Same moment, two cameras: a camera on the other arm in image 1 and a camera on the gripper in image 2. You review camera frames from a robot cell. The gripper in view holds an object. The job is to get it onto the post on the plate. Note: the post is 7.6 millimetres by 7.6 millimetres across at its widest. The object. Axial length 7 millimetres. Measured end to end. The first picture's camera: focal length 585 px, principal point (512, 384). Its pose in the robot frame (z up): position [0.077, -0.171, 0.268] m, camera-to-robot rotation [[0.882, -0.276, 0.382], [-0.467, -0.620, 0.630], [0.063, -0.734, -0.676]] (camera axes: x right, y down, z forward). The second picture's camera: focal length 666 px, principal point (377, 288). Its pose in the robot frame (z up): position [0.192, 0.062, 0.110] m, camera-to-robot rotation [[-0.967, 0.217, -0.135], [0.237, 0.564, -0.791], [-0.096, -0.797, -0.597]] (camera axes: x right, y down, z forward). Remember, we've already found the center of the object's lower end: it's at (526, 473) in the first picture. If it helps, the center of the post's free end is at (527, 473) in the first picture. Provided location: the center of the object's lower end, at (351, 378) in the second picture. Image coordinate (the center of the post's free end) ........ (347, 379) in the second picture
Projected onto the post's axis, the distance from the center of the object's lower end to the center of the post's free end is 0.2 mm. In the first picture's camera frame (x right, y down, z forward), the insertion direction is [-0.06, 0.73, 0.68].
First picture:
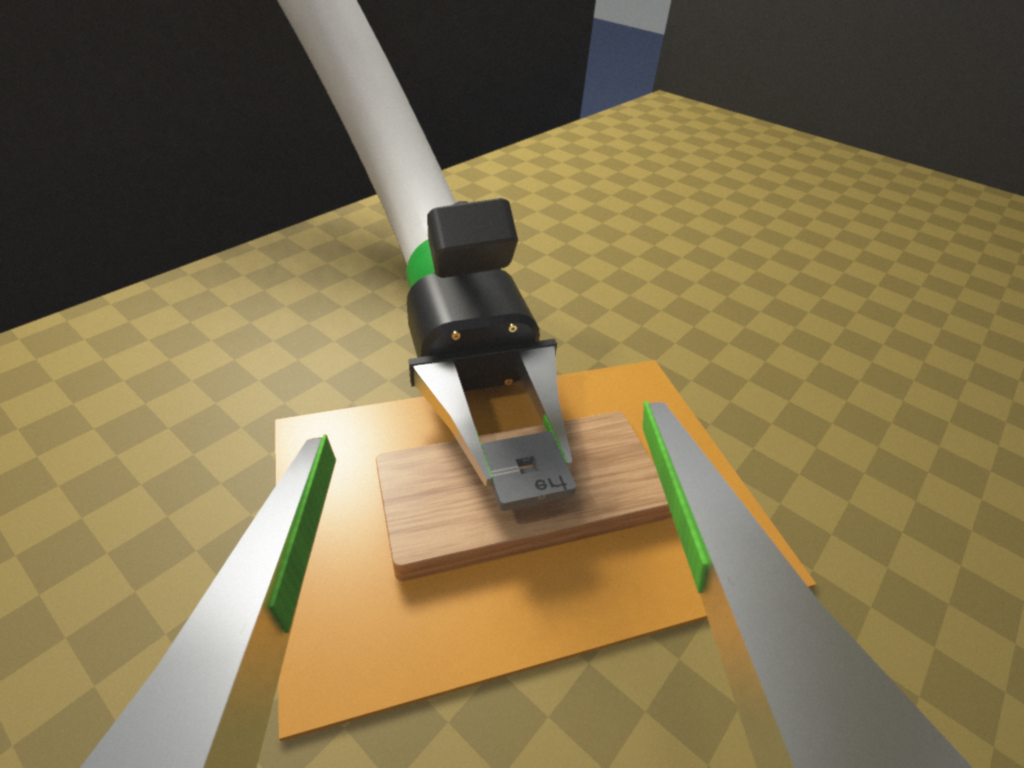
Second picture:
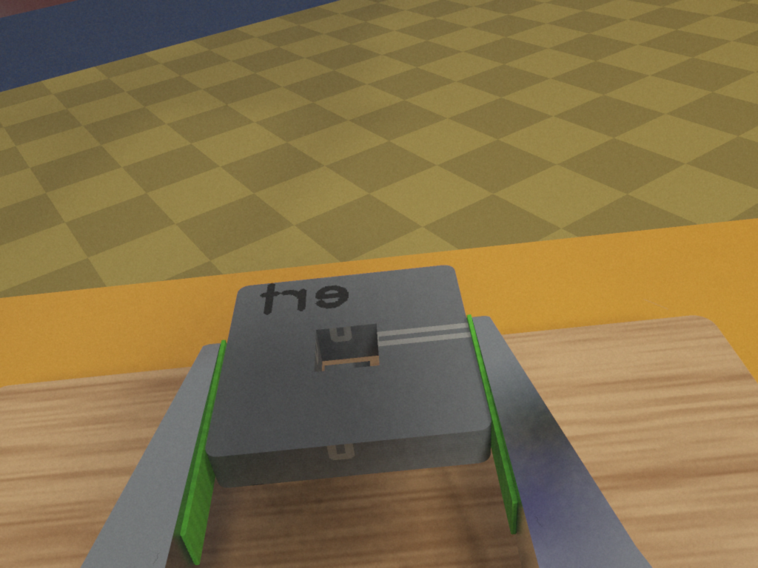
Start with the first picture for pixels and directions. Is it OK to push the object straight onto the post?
Yes. It's lined up and straight, so slide it straight on.
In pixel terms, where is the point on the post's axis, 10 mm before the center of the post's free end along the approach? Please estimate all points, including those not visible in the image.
(529, 461)
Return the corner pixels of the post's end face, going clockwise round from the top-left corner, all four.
(518, 469), (532, 466), (537, 478), (523, 481)
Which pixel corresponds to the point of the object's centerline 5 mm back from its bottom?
(527, 467)
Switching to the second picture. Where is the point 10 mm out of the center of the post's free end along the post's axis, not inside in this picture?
(339, 332)
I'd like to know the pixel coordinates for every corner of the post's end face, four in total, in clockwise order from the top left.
(324, 365), (369, 360), (371, 393), (323, 398)
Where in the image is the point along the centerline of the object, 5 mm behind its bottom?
(348, 356)
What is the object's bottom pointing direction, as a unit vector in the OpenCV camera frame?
[0.10, 0.80, 0.59]
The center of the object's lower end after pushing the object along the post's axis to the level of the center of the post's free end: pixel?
(352, 379)
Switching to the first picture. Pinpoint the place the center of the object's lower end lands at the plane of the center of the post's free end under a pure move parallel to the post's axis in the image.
(526, 473)
